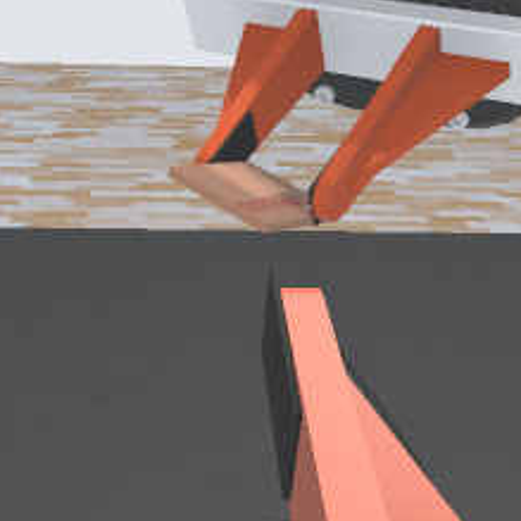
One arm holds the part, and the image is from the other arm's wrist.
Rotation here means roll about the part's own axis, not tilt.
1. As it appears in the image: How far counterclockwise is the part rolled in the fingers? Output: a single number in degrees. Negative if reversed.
-15
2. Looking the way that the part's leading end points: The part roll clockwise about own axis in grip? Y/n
no
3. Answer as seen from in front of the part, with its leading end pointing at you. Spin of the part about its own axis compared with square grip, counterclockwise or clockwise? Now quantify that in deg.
clockwise, 15°
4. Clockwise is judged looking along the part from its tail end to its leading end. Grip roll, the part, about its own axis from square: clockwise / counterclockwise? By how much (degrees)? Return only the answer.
counterclockwise, 15°
